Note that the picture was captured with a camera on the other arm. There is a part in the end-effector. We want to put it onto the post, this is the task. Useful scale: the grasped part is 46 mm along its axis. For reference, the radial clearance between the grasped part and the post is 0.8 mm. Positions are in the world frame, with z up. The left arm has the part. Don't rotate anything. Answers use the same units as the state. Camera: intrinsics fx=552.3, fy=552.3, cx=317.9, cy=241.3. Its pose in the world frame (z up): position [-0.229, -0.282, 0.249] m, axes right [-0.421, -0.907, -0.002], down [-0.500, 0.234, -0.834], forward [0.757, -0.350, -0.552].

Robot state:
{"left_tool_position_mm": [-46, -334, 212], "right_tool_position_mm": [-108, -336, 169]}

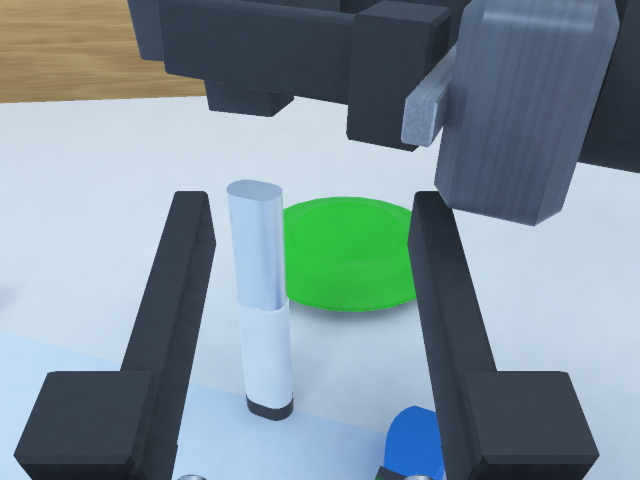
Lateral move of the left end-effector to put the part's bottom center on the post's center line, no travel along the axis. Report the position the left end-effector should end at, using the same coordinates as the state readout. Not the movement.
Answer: [-59, -328, 212]
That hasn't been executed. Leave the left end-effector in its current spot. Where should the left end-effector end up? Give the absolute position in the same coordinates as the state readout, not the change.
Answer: [-46, -334, 212]
